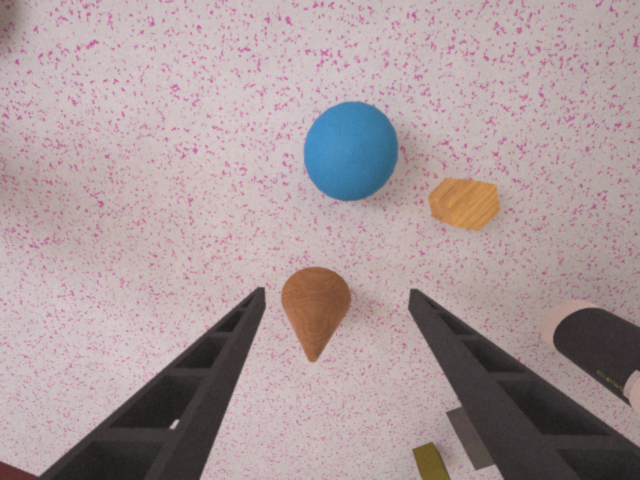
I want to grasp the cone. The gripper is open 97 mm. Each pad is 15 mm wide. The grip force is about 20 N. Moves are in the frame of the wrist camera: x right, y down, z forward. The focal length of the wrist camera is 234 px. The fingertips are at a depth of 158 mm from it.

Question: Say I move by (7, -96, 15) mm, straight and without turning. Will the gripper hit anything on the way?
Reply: No.

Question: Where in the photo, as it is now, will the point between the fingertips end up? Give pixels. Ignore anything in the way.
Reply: (345, 163)
